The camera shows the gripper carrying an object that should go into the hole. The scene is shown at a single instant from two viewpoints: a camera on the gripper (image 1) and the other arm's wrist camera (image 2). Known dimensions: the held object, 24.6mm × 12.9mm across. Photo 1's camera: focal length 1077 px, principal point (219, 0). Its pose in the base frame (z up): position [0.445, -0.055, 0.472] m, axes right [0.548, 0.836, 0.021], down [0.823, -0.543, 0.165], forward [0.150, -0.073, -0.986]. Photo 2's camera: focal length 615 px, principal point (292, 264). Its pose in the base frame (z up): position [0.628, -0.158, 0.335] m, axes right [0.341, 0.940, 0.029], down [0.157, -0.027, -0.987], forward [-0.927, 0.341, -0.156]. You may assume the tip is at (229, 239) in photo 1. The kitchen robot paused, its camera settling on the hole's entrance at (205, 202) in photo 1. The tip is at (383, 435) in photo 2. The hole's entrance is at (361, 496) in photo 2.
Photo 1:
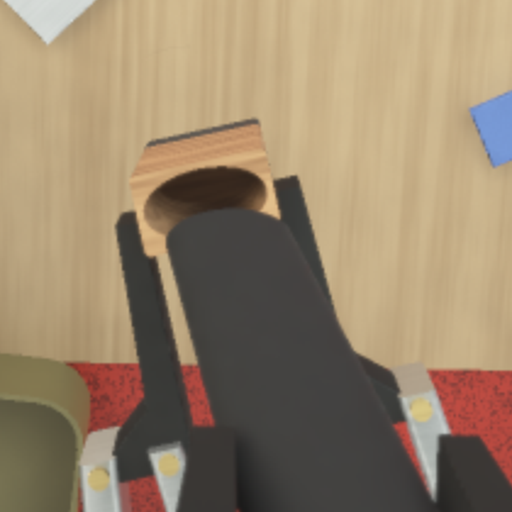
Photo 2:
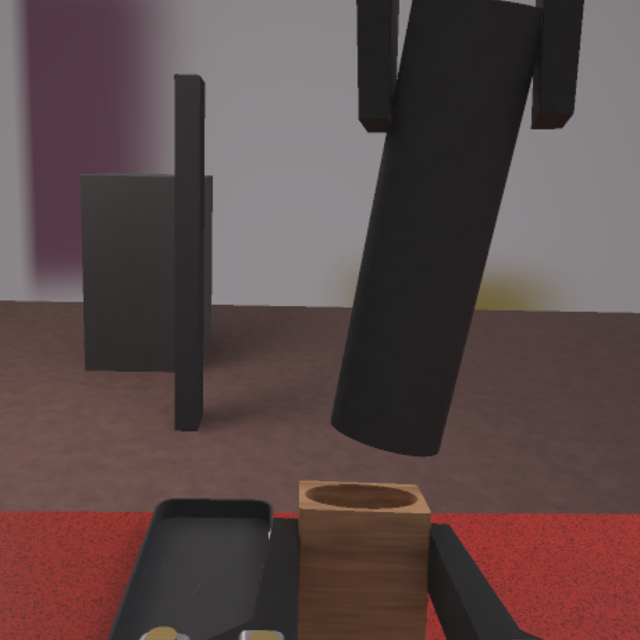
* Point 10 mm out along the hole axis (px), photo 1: (204, 213)
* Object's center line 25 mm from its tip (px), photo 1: (255, 305)
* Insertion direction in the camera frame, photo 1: [0.01, -0.02, 1.00]
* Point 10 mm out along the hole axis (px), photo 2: (362, 452)
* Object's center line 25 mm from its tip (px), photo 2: (406, 330)
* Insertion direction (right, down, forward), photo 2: [-0.03, 1.00, 0.01]
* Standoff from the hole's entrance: 1.56 cm
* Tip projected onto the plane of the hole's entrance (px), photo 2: (381, 504)
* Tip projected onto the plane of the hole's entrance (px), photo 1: (229, 221)
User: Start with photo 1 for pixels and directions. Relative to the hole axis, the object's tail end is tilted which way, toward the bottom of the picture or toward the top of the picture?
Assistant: Down
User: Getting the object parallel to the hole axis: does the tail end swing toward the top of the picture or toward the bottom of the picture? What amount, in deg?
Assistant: Up, 12.1°
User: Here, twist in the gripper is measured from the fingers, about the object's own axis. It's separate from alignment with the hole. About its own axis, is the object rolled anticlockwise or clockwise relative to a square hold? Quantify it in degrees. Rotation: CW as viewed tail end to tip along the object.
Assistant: Clockwise, 1.1°
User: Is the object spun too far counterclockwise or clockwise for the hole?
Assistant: Clockwise
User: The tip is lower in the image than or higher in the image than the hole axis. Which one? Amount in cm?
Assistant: Lower, 0.38 cm
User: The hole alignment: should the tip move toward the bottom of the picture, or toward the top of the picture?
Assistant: Up
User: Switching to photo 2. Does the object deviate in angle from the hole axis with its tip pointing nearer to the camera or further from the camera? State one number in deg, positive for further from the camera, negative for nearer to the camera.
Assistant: 13.2
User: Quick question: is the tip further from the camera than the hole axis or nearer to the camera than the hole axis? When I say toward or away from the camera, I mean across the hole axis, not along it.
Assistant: Nearer
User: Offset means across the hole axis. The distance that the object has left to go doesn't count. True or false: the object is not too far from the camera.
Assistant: True
